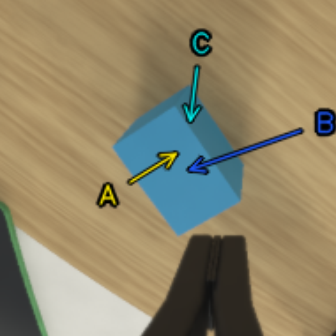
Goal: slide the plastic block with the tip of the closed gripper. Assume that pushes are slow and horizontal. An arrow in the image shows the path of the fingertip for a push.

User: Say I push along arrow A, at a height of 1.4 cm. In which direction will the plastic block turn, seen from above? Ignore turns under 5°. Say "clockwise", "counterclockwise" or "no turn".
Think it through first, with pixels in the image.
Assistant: The push goes from [130, 182] to [175, 154].
In the image, it goes mostly right.
The center of mass is at [183, 156]. Projected to the push's height, it's at [187, 148].
The push's line passes through the center of mass.
Pushing right, through the center of mass, slides it with almost no turn.
Answer: no turn
